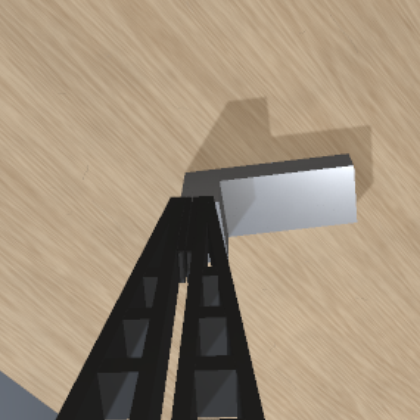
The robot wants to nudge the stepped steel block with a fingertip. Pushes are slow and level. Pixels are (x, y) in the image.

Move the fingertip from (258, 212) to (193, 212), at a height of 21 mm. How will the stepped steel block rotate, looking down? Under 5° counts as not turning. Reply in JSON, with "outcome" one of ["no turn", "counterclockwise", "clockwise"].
{"outcome": "no turn"}
